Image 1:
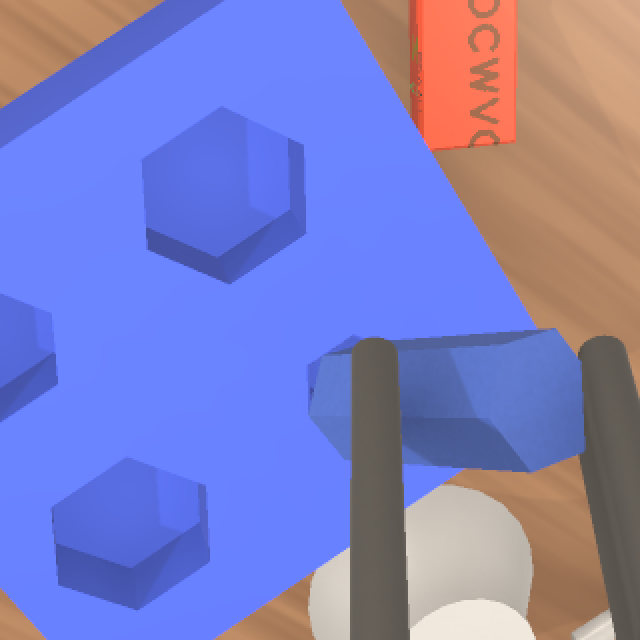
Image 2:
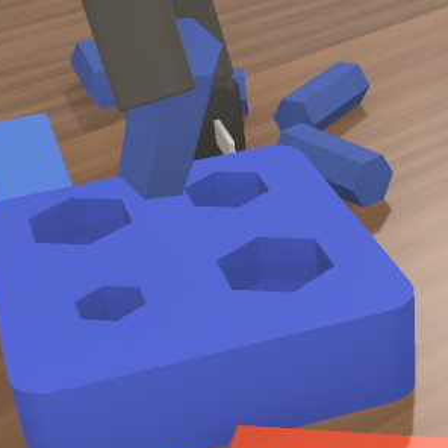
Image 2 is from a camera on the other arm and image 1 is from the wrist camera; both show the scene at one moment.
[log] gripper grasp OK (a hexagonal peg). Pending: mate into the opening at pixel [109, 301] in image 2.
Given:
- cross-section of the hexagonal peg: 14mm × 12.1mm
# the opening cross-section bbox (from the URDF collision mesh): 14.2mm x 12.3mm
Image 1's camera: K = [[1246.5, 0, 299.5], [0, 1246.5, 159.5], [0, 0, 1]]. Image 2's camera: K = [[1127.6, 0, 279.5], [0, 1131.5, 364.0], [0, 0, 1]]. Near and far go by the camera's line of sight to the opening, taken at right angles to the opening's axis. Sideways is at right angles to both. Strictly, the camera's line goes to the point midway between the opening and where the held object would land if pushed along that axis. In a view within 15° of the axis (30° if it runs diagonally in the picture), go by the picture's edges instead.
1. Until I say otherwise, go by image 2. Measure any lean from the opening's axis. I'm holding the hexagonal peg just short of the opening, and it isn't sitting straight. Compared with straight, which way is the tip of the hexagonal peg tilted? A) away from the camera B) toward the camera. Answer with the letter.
A
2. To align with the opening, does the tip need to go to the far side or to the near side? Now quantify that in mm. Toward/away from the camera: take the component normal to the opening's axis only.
Near side, 1.2 mm
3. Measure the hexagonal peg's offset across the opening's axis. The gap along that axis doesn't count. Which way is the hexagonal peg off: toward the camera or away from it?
Away from the camera, 1.2 mm.
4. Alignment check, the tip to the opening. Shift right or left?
Left
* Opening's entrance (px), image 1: (354, 385)
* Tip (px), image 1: (357, 400)
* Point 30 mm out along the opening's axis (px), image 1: (422, 500)
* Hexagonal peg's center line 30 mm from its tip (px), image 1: (534, 399)
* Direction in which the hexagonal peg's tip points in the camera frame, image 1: [-0.52, 0.16, 0.84]
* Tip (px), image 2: (154, 170)
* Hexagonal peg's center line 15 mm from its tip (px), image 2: (166, 116)
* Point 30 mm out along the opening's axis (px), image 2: (81, 156)
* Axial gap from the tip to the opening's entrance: 24.7 mm
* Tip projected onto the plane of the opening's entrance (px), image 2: (173, 287)
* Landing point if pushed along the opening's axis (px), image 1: (309, 316)
